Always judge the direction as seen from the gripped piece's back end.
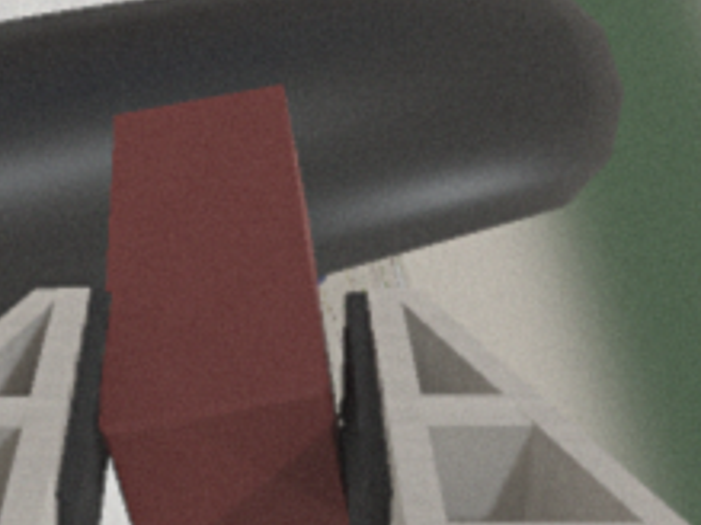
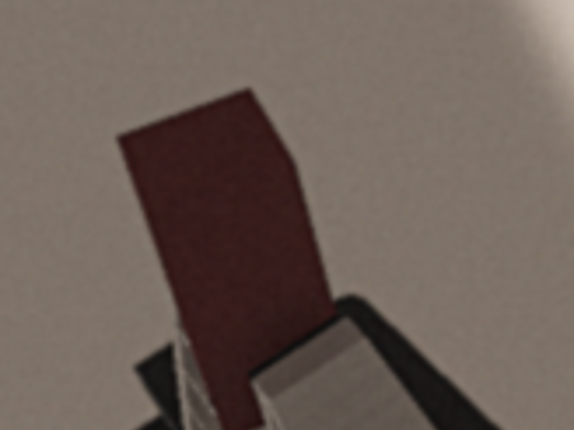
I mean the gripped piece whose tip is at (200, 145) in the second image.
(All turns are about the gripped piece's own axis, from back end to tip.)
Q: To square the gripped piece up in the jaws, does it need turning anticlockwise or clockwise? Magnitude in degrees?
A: Clockwise, 10 degrees
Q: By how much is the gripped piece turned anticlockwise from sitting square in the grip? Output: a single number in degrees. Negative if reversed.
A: +10
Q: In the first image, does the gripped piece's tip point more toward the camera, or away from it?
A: Away
